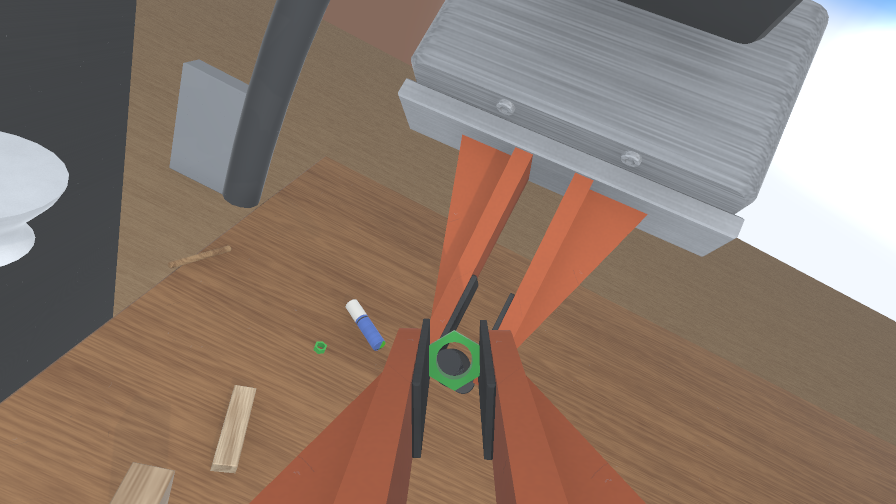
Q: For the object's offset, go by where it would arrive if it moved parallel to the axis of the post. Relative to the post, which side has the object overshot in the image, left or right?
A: Right

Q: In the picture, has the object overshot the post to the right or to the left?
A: It has overshot to the right.

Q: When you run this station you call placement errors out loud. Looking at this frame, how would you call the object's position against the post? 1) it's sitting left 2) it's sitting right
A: 2

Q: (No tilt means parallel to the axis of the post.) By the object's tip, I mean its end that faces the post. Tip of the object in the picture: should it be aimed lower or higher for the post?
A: lower

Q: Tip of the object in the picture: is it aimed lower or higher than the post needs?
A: higher
